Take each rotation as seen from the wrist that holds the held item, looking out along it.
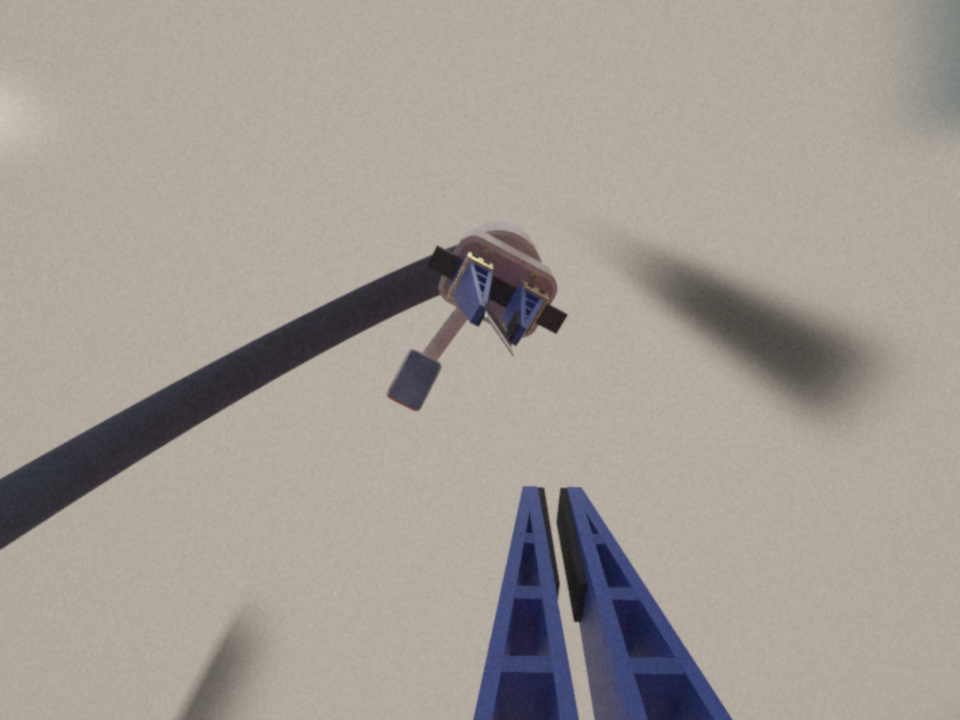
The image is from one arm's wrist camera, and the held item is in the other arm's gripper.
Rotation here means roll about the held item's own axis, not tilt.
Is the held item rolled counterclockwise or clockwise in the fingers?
counterclockwise
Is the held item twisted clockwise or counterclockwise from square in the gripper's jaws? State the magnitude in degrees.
29° counterclockwise
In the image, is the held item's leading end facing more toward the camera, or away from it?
toward
